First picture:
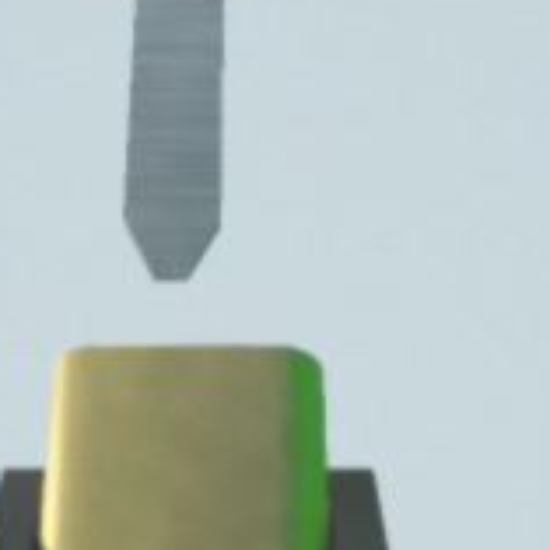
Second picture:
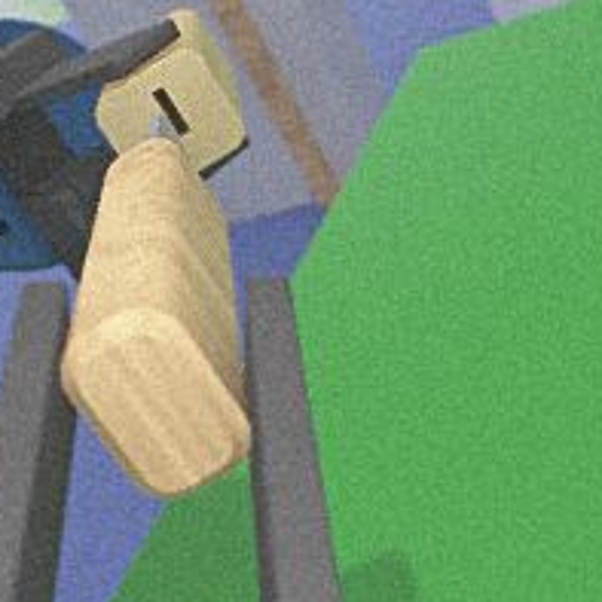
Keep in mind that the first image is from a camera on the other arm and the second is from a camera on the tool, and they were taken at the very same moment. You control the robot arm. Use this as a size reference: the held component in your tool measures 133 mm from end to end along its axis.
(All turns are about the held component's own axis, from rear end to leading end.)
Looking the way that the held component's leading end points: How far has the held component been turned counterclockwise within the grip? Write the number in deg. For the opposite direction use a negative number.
31
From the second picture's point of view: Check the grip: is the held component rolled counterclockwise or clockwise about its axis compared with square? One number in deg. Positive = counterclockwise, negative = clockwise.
31
